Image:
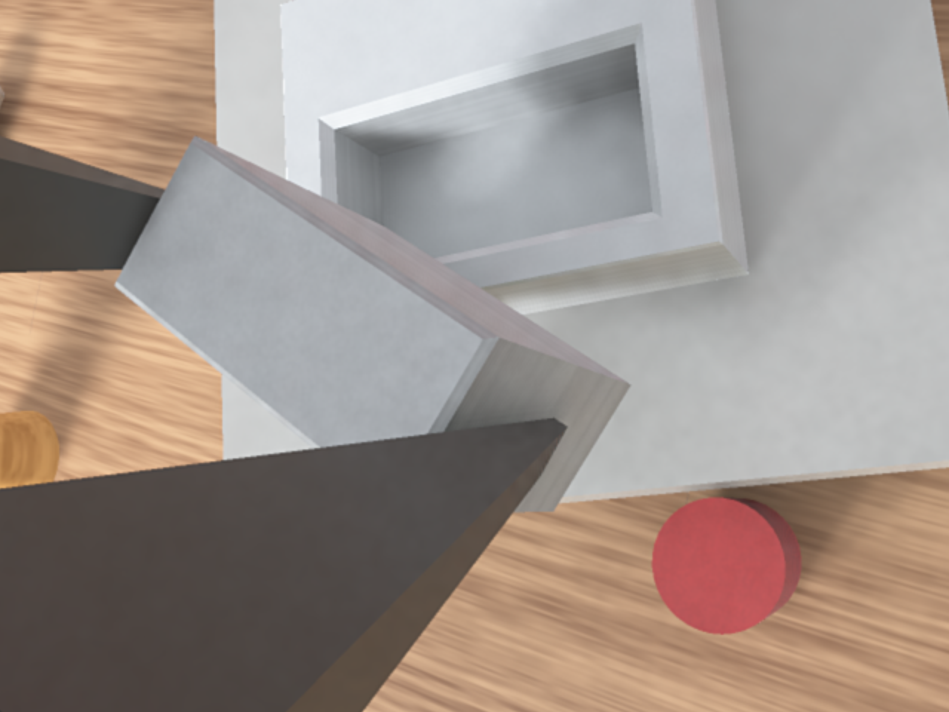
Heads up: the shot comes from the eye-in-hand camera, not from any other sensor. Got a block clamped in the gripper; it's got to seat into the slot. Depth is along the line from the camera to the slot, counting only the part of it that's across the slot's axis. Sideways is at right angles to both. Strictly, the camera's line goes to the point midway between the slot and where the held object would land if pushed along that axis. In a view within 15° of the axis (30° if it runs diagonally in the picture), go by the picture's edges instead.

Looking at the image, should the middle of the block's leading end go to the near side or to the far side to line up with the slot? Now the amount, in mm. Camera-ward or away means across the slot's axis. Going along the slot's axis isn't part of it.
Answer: Far side, 17.1 mm

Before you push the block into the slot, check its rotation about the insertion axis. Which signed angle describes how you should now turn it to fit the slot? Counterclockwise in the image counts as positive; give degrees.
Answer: +39°

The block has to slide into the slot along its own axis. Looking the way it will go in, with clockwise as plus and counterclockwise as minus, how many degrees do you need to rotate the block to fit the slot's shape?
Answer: -39°

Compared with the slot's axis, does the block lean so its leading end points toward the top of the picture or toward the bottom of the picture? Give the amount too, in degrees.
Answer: 0°
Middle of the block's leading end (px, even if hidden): (467,361)
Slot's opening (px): (474,163)
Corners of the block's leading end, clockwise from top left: (389,236), (624,387), (554,501), (332,337)
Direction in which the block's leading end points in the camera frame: [0.41, 0.13, 0.90]

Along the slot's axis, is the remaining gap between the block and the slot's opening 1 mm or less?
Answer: No
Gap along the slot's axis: 3.7 mm
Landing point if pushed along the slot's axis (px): (478,364)
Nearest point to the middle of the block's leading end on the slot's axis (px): (463,155)
